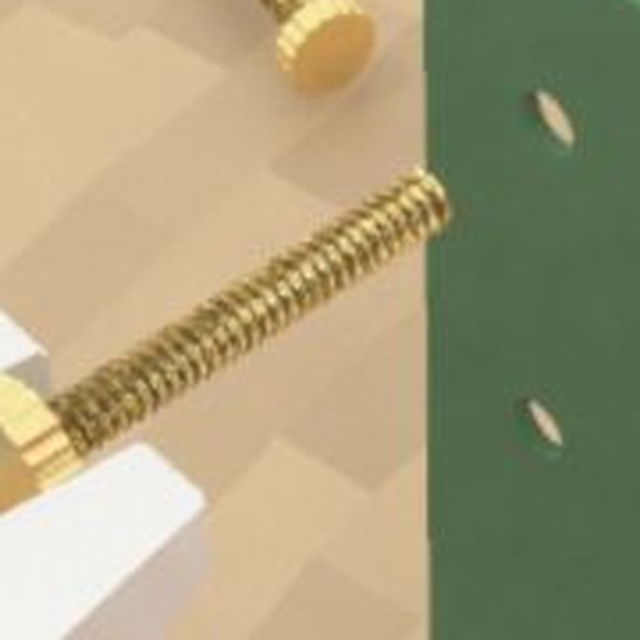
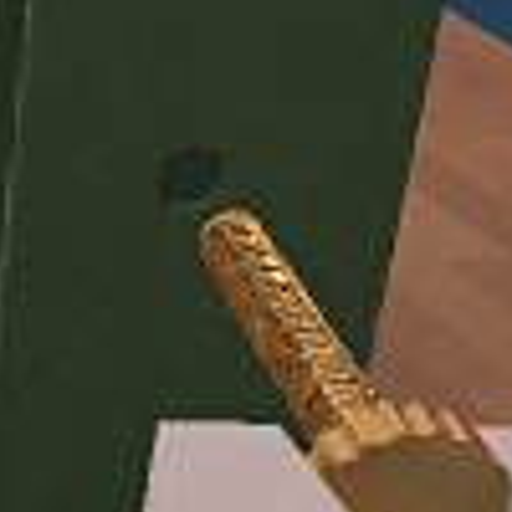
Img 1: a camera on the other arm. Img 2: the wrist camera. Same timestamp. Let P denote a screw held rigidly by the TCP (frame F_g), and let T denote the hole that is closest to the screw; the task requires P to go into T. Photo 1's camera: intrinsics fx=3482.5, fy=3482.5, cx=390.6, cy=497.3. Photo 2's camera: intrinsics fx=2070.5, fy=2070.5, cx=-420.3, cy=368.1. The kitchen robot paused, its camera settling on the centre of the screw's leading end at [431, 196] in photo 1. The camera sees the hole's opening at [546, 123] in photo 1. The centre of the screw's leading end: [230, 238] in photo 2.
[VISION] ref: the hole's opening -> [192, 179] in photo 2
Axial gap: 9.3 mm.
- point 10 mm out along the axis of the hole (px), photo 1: [422, 202]
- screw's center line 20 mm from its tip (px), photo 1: [168, 364]
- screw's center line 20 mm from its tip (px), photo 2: [329, 396]
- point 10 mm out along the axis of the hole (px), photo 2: [233, 243]
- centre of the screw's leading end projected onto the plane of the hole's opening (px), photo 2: [192, 179]
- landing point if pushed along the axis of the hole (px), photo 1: [546, 123]
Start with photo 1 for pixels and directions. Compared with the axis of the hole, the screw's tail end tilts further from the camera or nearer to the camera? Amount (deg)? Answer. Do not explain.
0 deg
